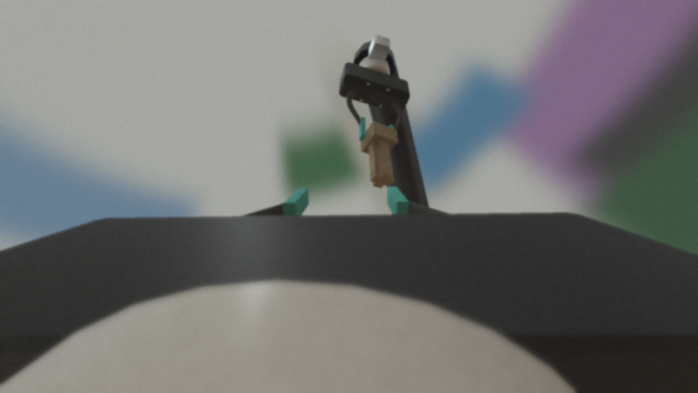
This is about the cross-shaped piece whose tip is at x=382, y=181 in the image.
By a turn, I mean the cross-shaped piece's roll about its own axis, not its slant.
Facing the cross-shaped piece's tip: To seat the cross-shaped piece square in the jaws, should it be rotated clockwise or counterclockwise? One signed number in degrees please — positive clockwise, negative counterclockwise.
-7
